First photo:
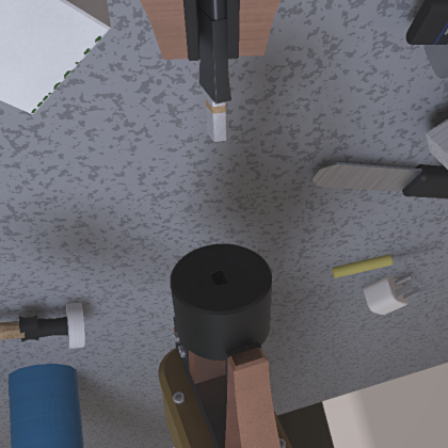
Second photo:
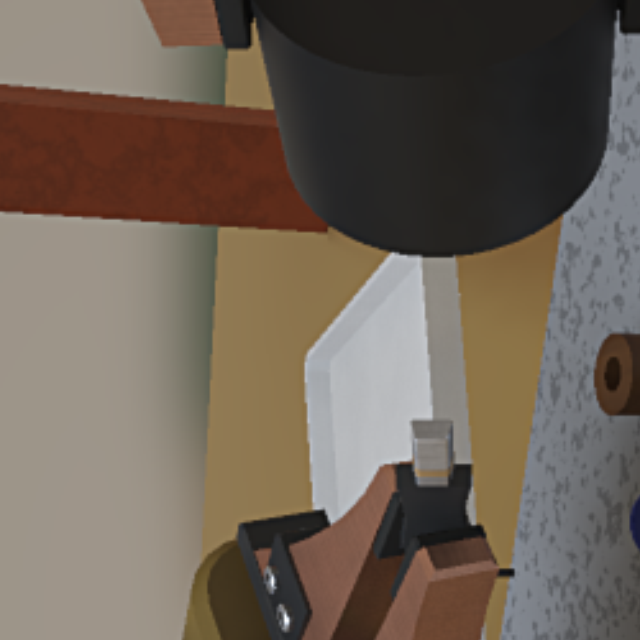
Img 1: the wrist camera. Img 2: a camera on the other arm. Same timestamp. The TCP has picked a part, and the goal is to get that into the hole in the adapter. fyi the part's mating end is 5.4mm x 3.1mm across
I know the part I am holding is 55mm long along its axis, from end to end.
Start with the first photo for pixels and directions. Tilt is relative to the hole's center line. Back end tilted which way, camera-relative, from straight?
Toward the camera.

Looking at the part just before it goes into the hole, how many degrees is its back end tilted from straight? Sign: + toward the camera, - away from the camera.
+2°

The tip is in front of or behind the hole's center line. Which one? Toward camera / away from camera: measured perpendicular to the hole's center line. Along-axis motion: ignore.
In front

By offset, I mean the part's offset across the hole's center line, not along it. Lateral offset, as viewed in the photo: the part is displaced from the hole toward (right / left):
Right

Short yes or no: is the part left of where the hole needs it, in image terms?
No
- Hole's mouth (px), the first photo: (218, 277)
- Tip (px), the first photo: (216, 136)
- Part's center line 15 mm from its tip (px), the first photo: (214, 74)
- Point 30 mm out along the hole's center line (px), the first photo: (214, 194)
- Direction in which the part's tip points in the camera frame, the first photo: [0.05, 0.68, 0.73]
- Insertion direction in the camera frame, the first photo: [0.06, 0.70, 0.71]
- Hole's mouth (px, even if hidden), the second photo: (438, 142)
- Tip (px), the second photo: (431, 429)
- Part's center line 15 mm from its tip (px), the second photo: (434, 490)
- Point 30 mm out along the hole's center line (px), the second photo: (454, 337)
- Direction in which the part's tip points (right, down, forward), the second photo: [-0.03, -0.44, -0.90]
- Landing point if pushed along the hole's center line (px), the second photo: (397, 144)
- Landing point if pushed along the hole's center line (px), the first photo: (223, 286)
